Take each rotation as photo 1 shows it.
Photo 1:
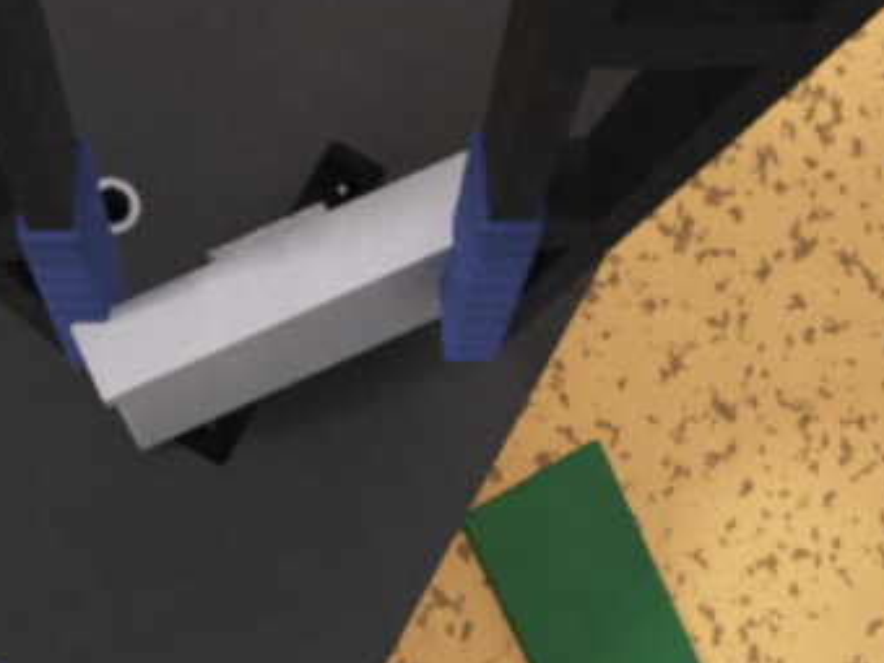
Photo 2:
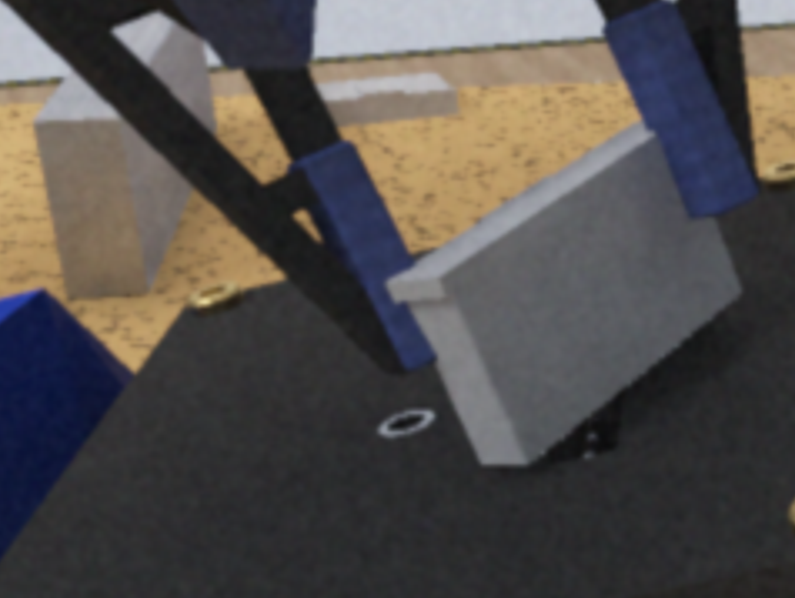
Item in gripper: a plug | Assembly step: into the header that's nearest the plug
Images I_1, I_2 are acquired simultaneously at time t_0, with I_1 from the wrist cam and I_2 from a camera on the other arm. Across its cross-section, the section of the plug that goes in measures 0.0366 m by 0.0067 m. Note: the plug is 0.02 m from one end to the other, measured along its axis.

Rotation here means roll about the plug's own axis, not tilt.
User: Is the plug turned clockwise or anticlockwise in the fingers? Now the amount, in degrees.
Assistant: 24 deg anticlockwise
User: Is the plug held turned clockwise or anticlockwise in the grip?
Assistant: anticlockwise
